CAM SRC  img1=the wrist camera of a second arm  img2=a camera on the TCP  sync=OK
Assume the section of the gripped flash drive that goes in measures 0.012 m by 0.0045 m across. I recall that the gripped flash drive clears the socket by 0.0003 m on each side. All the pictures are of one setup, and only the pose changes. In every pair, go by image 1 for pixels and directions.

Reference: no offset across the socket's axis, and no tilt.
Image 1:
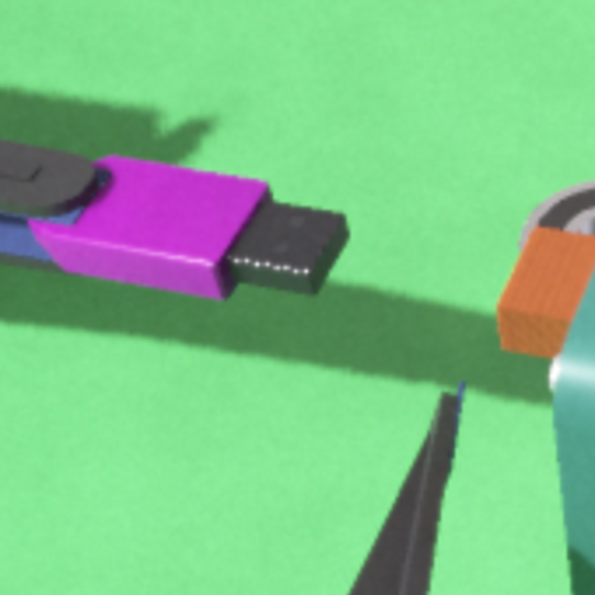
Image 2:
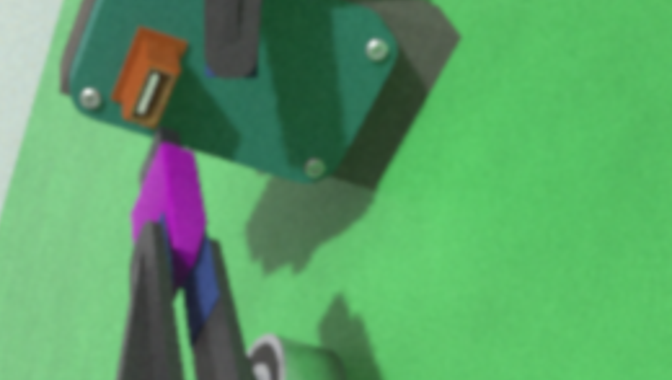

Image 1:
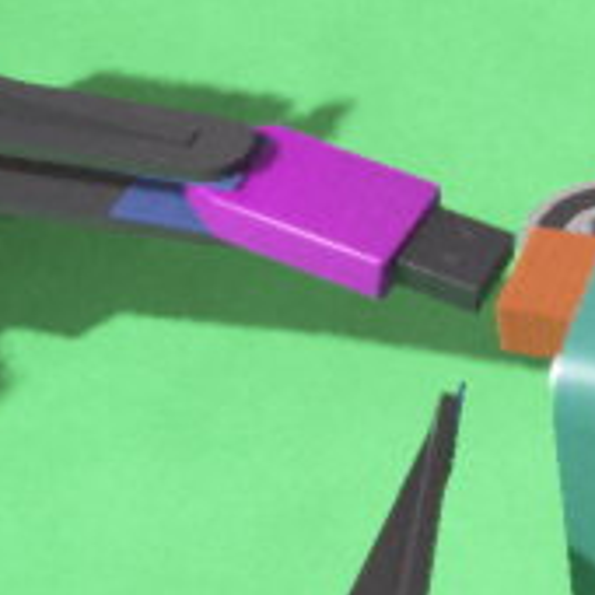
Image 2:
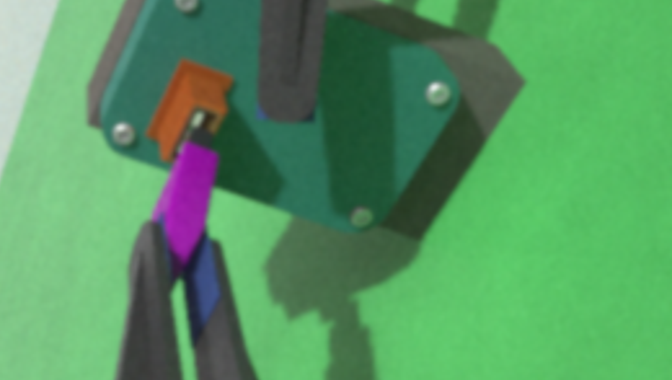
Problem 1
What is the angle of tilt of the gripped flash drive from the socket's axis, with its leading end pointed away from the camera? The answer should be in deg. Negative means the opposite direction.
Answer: 4
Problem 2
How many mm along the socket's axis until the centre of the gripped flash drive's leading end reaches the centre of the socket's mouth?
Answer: 3.2 mm

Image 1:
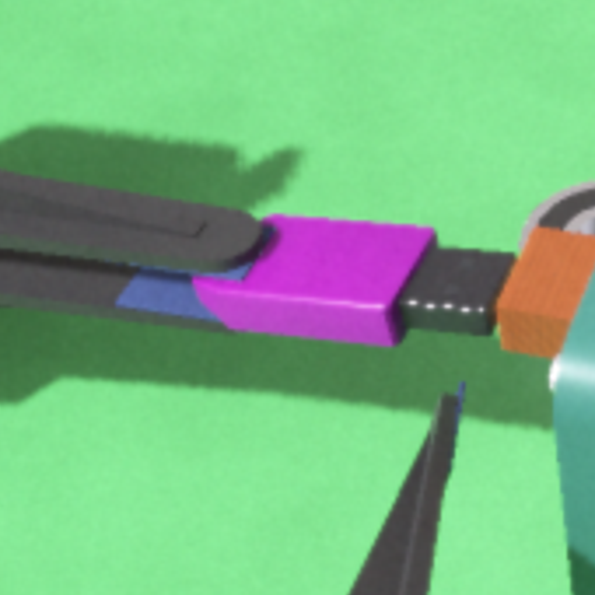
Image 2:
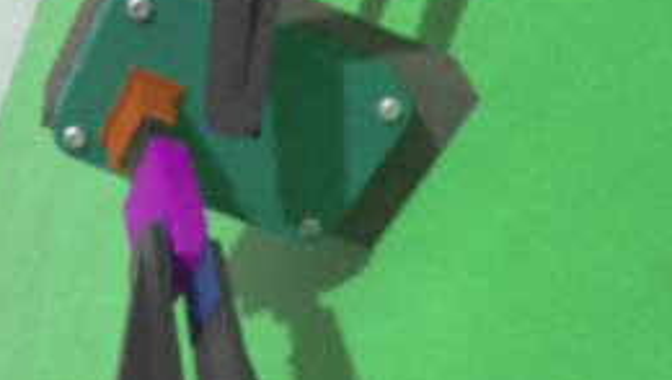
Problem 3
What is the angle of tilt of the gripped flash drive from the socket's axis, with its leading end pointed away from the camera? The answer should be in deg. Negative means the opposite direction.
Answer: -4
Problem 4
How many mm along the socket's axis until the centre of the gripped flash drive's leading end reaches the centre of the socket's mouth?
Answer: 1.1 mm
